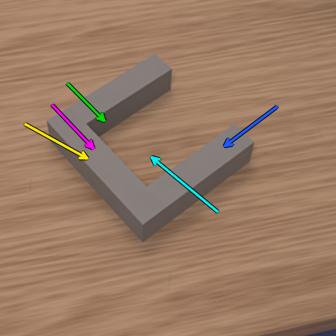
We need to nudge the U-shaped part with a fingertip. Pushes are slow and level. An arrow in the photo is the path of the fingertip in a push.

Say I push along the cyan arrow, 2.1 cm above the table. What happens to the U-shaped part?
It slides along with almost no turn.

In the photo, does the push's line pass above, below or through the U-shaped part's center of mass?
Through it

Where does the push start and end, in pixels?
From (217, 211) to (152, 157)
